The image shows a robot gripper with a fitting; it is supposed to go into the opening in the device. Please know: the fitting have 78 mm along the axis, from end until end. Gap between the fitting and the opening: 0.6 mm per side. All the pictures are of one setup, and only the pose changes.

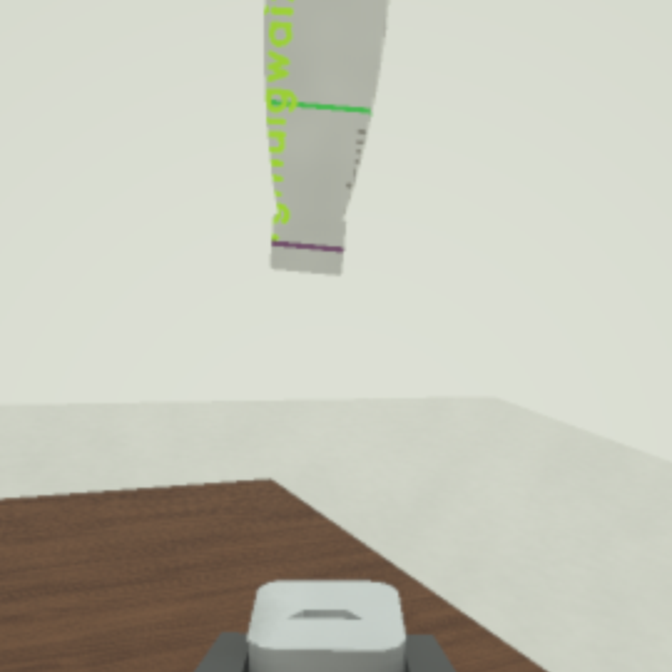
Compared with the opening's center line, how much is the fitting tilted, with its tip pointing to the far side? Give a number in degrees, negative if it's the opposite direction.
0
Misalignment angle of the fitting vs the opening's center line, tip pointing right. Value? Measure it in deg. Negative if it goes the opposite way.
-5
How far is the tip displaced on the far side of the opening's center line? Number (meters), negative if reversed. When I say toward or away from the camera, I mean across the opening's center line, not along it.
-0.0024
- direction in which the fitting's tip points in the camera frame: [-0.09, 0.95, 0.31]

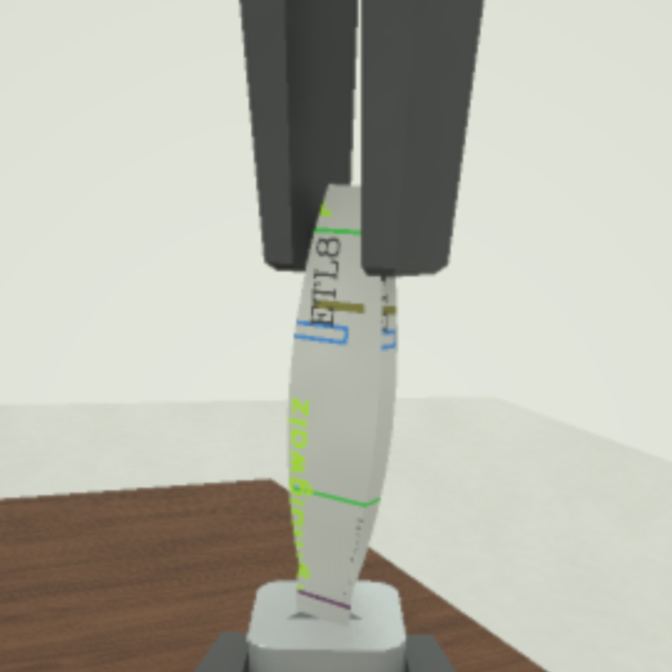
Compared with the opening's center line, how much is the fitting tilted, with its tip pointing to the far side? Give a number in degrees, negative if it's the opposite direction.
-1
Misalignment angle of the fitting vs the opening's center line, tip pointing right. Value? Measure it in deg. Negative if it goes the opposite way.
-3
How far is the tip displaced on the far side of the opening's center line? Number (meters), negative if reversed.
-0.0018
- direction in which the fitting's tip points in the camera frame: [-0.07, 0.95, 0.30]

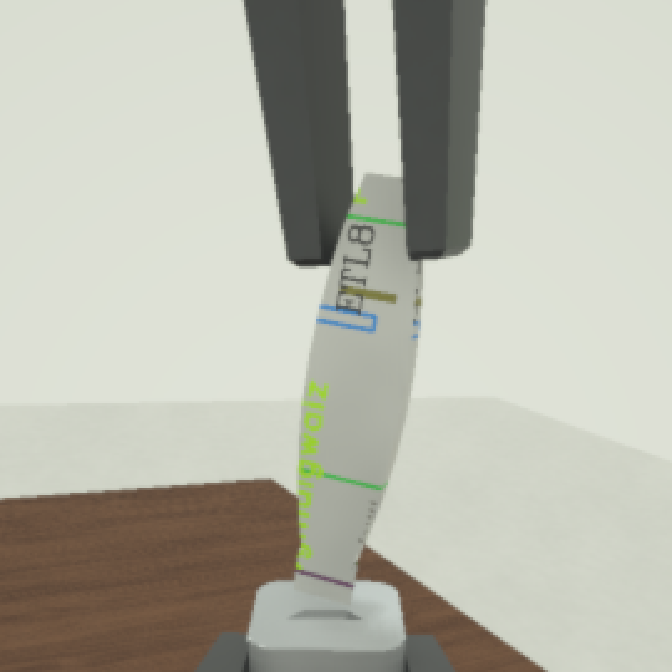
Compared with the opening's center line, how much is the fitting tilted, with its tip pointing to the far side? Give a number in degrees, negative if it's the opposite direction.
0
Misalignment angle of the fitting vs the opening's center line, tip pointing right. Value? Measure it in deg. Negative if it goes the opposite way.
-8
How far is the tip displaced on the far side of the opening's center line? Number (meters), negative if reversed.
+0.0031
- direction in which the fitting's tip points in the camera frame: [-0.15, 0.94, 0.32]

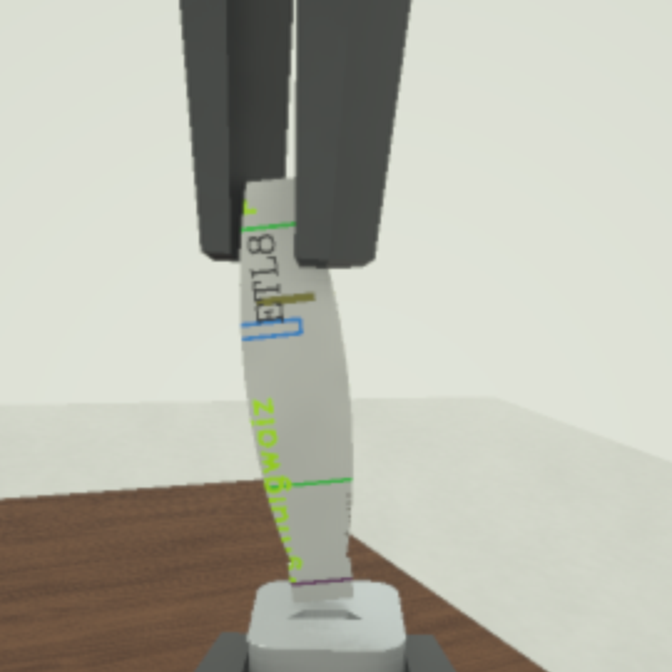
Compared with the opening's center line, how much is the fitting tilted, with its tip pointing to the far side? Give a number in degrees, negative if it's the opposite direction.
+2
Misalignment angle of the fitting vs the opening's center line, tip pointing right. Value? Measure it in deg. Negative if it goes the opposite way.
+7
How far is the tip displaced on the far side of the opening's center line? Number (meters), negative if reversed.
+0.0041
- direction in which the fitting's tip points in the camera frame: [0.11, 0.93, 0.34]

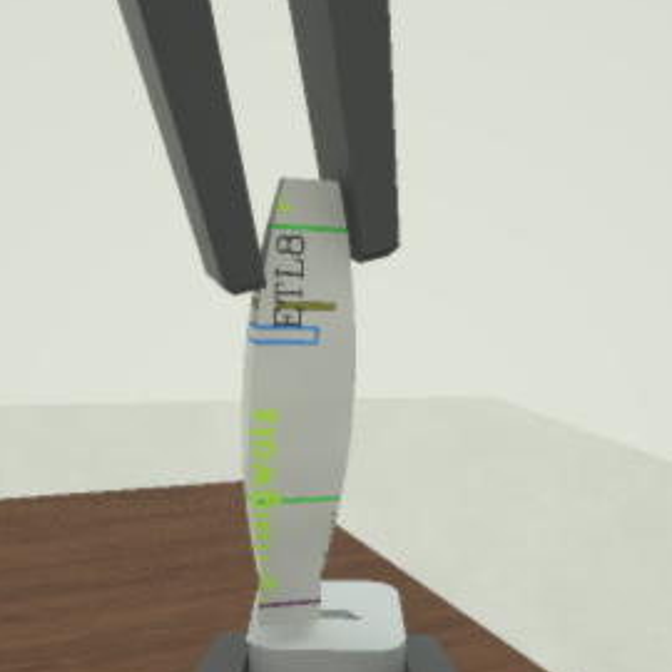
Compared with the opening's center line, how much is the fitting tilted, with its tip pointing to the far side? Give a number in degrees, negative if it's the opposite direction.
+1
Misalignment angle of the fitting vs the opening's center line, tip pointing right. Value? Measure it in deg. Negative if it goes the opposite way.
-3
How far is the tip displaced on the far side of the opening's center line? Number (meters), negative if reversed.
-0.0045
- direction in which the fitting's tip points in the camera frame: [-0.06, 0.94, 0.33]

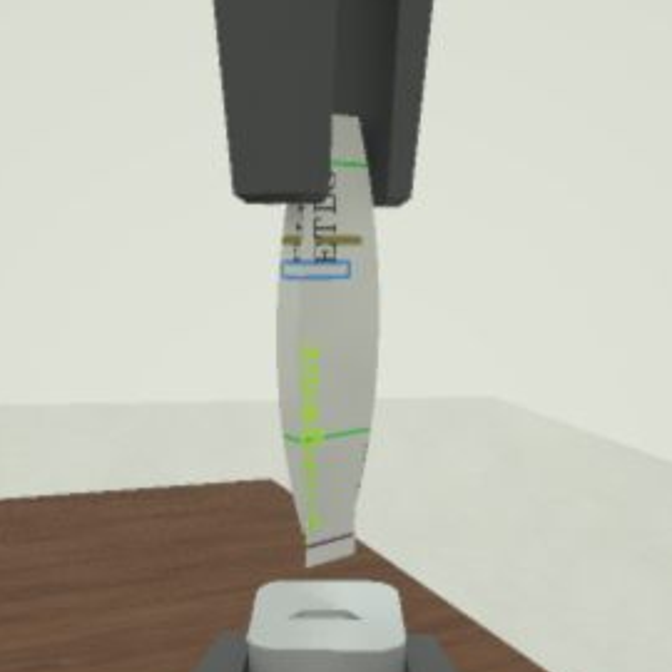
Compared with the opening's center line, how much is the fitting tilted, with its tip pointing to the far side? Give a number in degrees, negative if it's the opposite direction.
0
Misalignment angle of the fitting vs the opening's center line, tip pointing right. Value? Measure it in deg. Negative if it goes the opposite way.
0
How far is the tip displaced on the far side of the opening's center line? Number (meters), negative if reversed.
+0.0018
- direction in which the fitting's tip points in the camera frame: [-0.01, 0.95, 0.32]
